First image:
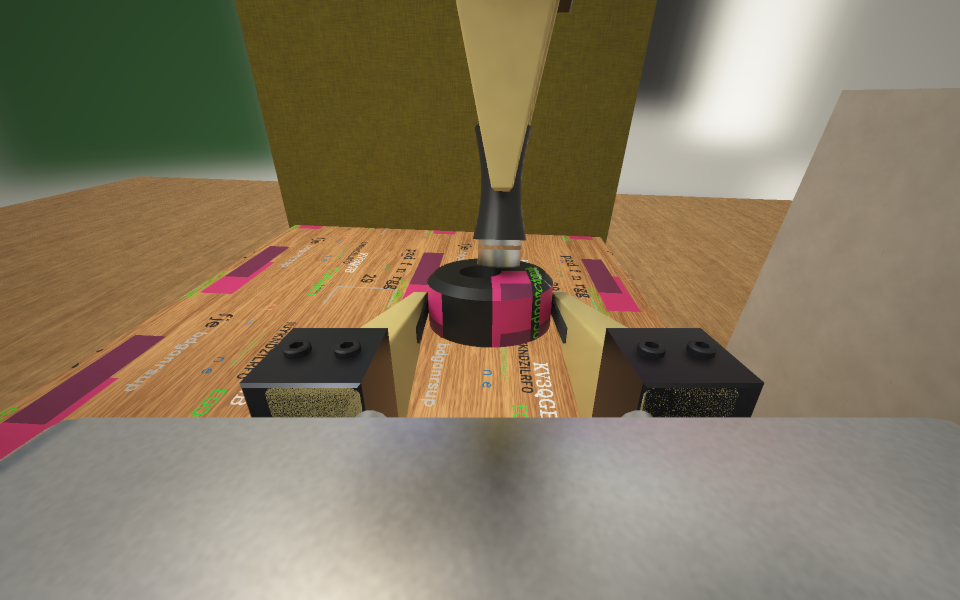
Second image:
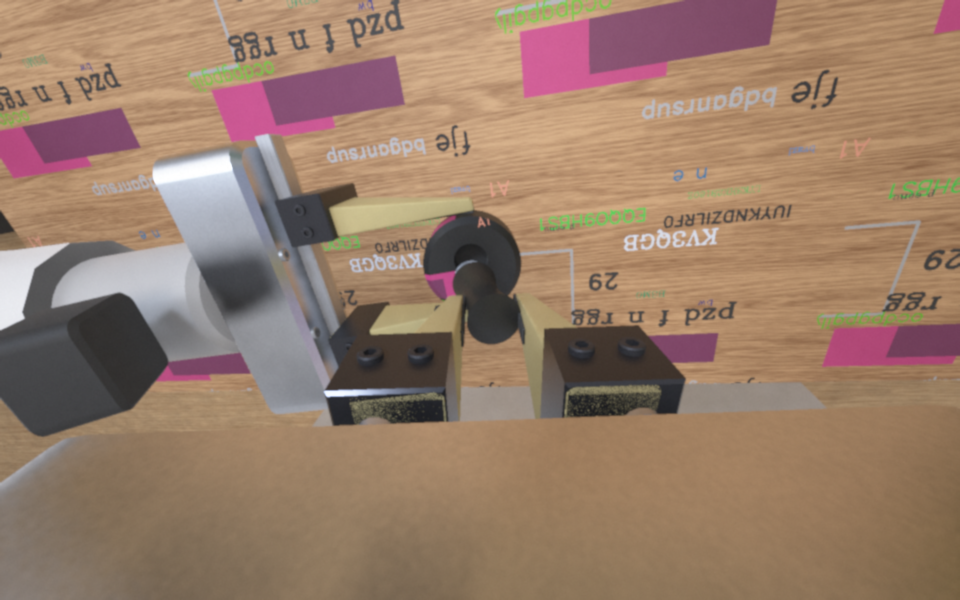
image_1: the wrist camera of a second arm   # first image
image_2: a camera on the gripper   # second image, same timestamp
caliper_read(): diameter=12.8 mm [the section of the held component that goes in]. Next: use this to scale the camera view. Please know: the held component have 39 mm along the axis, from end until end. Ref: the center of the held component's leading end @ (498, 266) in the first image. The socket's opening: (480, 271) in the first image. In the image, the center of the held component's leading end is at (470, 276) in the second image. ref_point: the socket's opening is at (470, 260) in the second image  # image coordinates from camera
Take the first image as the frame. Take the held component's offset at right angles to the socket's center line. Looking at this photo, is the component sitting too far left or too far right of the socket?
It's sitting too far right.
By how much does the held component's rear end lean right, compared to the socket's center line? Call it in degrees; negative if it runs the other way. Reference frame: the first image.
0.9
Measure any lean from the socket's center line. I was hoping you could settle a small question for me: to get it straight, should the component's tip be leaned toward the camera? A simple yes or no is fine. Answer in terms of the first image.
No
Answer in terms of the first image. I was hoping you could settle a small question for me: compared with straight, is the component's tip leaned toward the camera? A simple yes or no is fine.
Yes
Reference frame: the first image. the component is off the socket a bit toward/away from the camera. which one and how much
toward, 1.0 mm
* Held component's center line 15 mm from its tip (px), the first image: (500, 215)
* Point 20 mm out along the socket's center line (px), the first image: (480, 204)
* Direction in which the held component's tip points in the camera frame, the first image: [-0.02, 0.98, 0.17]
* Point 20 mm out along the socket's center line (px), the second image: (470, 278)
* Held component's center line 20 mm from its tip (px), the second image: (481, 295)
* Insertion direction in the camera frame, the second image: [-0.01, -0.40, 0.92]
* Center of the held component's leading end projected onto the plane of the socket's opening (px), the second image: (470, 274)
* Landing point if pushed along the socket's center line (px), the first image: (498, 272)
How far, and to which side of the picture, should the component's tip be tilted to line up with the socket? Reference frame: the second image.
10.7° to the right
